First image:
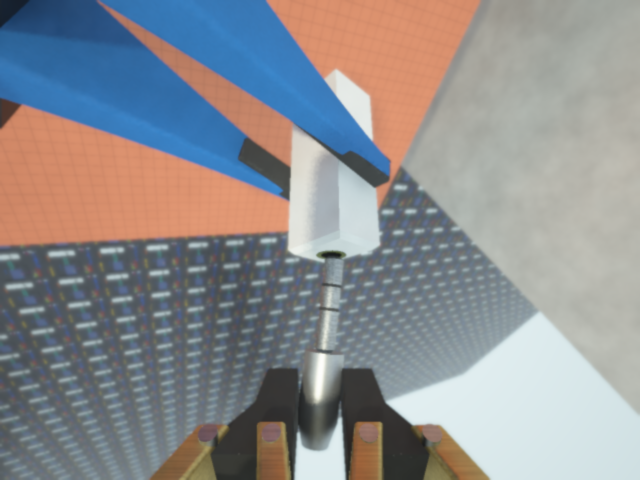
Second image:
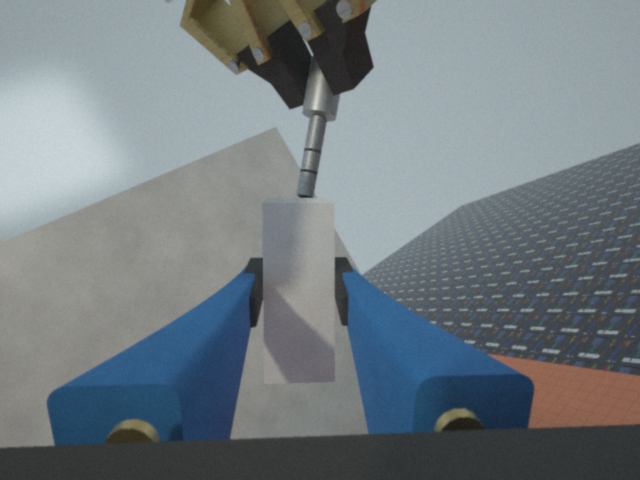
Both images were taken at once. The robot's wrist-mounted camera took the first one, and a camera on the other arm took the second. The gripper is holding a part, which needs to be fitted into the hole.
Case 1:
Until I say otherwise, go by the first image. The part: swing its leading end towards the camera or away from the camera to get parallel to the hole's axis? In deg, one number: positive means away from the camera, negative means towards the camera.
8

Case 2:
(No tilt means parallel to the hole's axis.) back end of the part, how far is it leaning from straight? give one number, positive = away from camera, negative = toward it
+8°

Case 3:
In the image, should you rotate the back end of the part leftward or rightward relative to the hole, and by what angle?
Rightward, 7°

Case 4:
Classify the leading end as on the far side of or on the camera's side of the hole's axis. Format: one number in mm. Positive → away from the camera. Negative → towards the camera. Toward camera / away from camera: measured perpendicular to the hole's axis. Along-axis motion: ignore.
0.7
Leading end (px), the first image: (334, 257)
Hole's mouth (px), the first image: (331, 255)
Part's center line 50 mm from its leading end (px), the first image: (317, 421)
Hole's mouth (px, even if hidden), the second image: (305, 199)
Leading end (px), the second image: (304, 198)
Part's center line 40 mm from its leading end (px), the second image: (323, 88)
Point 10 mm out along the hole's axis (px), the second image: (305, 171)
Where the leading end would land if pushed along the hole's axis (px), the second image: (304, 199)
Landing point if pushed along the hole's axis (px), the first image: (334, 255)

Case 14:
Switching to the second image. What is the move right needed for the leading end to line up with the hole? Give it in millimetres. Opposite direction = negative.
0.3

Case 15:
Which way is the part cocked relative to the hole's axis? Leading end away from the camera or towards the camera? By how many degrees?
Towards, 1°
